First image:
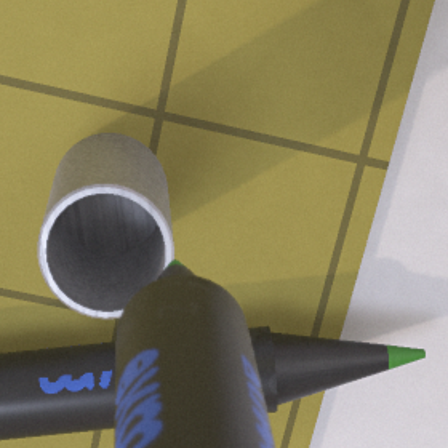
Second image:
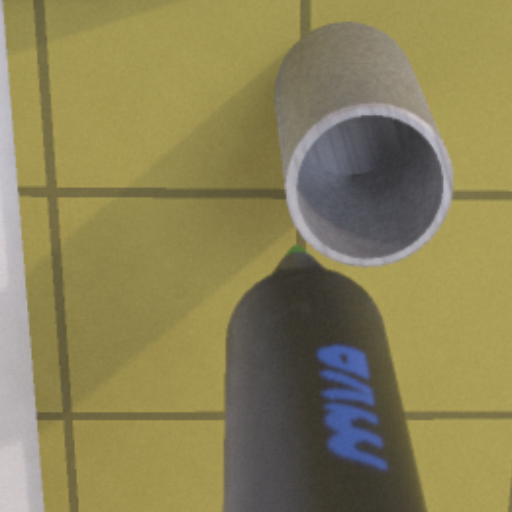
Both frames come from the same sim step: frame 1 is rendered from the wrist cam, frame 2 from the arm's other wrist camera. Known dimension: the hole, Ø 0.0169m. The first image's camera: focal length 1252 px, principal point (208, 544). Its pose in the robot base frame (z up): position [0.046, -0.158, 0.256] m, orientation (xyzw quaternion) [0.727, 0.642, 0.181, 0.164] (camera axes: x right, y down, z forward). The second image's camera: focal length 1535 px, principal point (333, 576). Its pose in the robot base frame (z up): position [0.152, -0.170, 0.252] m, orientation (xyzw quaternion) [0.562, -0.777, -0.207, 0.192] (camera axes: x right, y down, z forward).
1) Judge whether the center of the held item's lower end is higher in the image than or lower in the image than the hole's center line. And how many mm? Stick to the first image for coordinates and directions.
Higher, 1.4 mm
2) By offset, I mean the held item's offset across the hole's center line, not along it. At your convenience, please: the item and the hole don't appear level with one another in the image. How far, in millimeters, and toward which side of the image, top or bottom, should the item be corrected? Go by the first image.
Toward the bottom, 1.4 mm
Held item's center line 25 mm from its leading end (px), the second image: (305, 336)
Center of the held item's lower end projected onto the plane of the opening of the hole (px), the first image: (172, 243)
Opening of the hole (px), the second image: (370, 188)
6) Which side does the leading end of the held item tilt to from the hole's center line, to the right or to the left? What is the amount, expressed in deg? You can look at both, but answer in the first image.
0°
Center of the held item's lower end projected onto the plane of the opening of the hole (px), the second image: (291, 216)
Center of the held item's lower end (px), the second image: (296, 251)
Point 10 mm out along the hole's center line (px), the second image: (378, 218)
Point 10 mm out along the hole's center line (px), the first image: (104, 273)
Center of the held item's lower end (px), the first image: (175, 265)
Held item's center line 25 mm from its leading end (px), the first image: (182, 332)
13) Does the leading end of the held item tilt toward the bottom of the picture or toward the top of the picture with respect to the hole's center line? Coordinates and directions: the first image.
Up
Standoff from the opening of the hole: 11.3 mm
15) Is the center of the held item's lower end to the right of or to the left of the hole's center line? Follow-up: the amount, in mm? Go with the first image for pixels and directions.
Right, 9.4 mm
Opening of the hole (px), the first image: (106, 253)
